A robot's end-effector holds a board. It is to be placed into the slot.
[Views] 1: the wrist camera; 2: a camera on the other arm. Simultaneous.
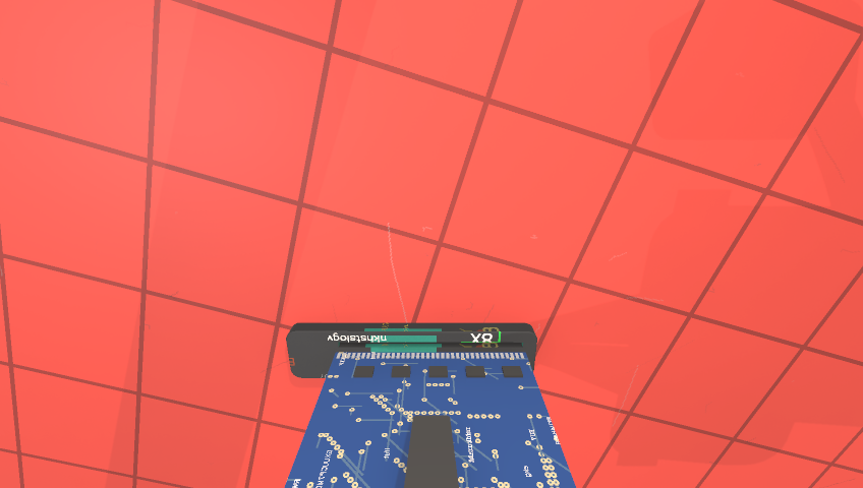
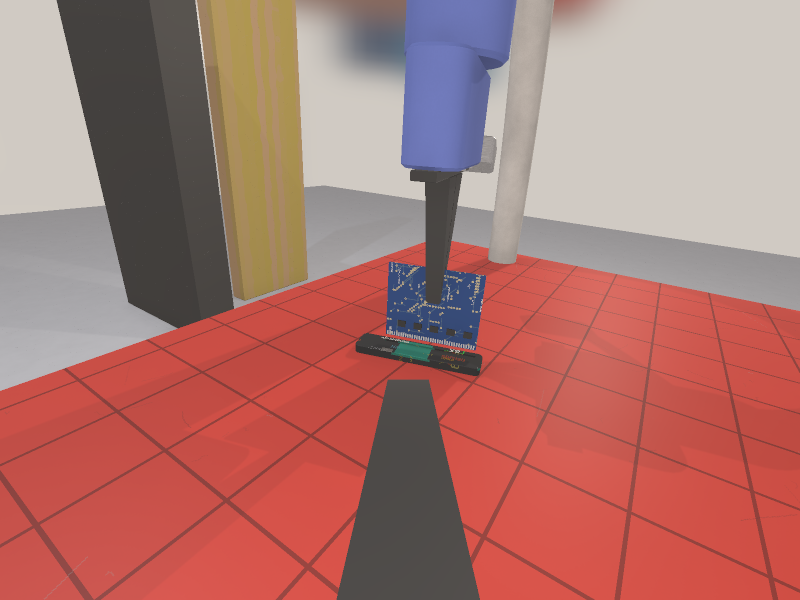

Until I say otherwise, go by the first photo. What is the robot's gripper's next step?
It's lined up and straight, so slide it straight in.
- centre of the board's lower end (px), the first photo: (430,353)
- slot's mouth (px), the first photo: (430,344)
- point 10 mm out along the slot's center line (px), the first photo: (430,359)
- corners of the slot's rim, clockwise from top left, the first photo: (340,342), (521,342), (520,347), (340,347)
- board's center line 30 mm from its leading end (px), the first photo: (430,408)
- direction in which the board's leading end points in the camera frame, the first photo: [0.00, -0.35, 0.94]
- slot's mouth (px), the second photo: (429,348)
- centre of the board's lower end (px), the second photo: (429,341)
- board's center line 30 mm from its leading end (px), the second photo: (432,309)
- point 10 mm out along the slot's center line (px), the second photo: (430,337)
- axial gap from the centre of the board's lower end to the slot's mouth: 6.2 mm
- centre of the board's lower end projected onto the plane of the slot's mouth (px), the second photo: (429,348)
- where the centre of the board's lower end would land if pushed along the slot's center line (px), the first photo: (430,344)
